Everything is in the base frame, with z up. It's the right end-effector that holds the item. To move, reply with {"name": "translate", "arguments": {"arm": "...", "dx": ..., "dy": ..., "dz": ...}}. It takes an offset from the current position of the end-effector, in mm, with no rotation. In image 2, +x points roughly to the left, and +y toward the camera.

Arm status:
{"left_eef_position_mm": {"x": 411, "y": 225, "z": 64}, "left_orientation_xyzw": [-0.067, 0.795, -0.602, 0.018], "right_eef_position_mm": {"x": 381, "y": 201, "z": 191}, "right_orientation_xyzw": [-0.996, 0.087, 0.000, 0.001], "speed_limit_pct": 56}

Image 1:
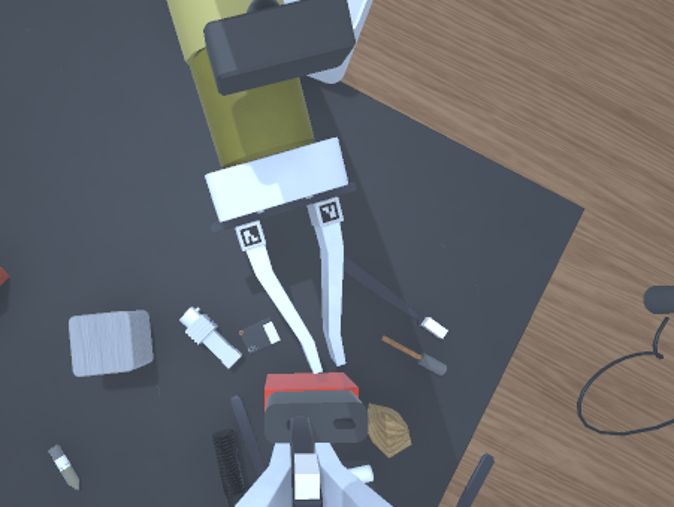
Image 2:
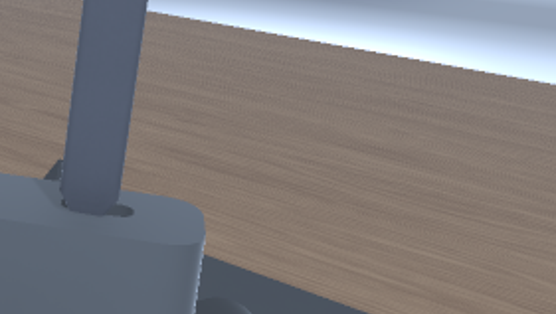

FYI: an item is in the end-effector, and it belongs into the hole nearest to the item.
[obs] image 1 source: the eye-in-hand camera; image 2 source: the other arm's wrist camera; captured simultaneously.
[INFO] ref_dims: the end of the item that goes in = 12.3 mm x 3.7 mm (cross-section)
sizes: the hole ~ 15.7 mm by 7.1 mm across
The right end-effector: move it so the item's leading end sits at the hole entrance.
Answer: {"name": "translate", "arguments": {"arm": "right", "dx": -3, "dy": -4, "dz": 0}}

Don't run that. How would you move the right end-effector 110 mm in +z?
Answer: {"name": "translate", "arguments": {"arm": "right", "dx": 0, "dy": 0, "dz": 110}}
